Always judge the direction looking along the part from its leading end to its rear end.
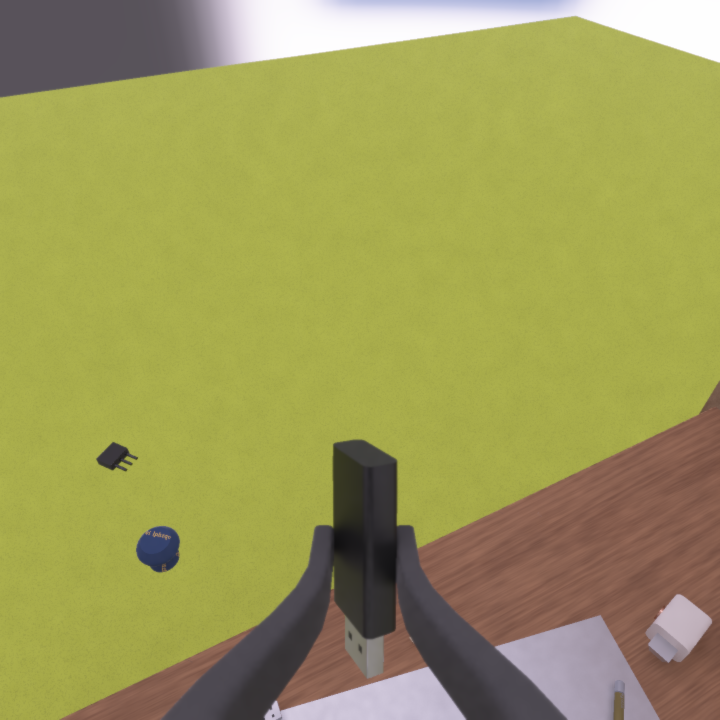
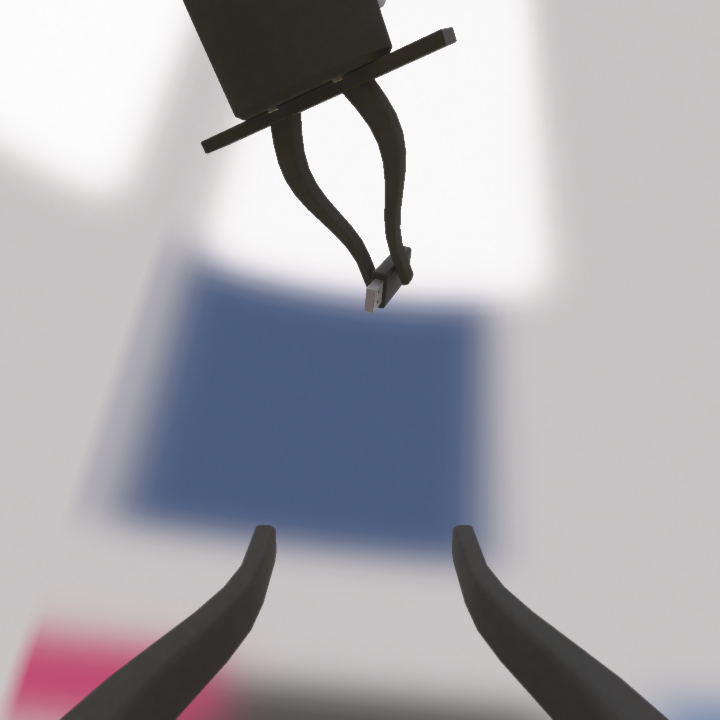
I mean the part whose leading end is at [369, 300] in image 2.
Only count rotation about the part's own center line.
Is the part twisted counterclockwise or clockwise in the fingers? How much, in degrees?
27° clockwise

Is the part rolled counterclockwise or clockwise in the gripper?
clockwise

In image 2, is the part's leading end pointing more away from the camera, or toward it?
toward
